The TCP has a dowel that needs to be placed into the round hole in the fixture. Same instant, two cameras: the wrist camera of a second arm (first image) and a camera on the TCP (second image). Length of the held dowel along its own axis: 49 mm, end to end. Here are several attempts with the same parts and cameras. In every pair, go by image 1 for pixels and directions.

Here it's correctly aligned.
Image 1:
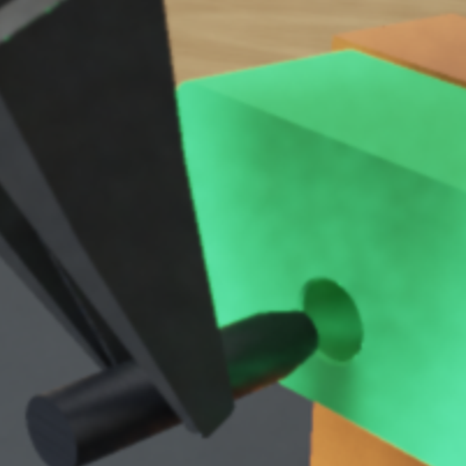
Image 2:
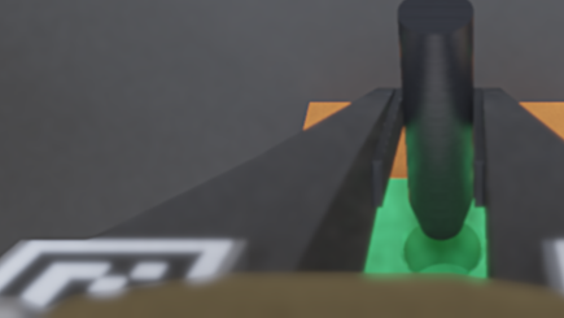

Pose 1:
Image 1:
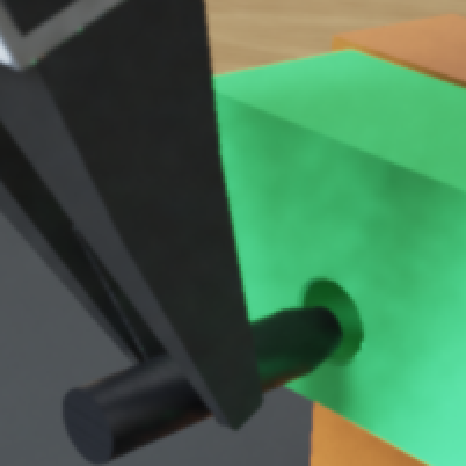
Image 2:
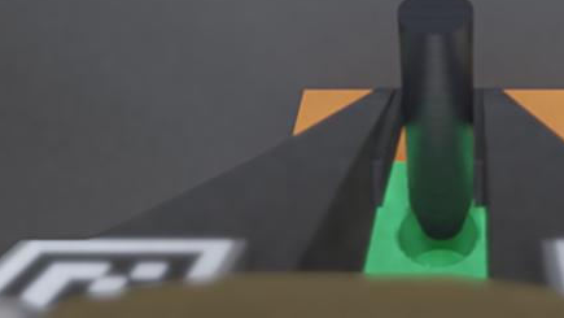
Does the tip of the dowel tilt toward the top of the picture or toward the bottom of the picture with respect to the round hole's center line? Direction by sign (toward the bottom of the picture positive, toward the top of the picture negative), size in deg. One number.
0

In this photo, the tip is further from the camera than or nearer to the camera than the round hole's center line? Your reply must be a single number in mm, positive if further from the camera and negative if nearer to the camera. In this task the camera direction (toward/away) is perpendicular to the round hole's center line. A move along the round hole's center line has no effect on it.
1.5
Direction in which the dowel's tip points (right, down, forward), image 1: [0.60, -0.28, 0.75]

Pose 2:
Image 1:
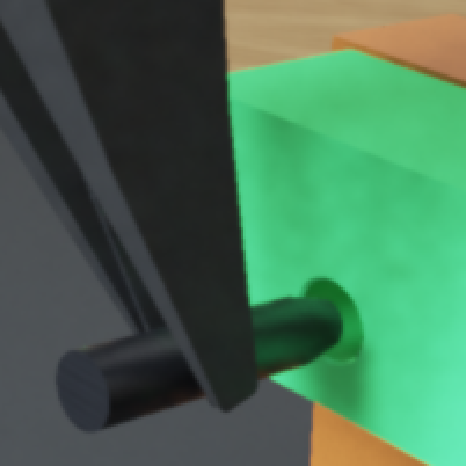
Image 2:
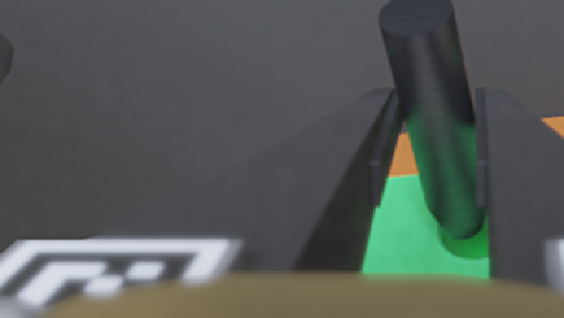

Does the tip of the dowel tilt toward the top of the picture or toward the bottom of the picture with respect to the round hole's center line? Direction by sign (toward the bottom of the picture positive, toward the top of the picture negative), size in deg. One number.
5

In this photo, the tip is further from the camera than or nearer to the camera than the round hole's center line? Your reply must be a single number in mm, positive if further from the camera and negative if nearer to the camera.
-3.2
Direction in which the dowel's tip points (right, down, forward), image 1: [0.58, -0.19, 0.80]

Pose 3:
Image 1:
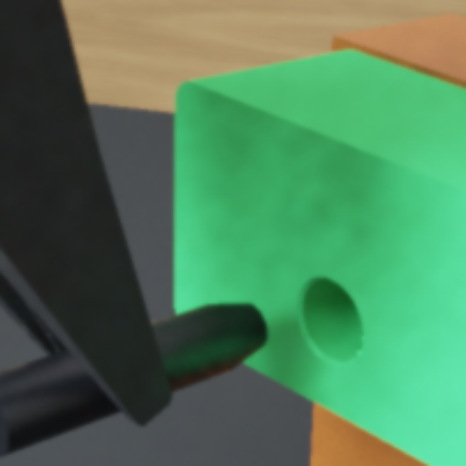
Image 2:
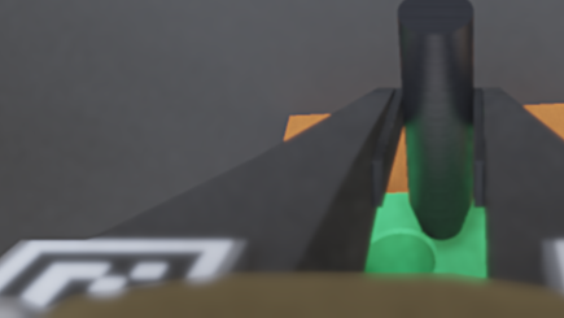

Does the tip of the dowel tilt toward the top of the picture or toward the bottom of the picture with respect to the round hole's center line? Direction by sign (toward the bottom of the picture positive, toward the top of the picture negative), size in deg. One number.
1

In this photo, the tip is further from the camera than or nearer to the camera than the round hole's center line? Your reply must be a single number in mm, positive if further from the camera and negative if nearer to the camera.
8.5
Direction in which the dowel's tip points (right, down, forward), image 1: [0.65, -0.27, 0.71]
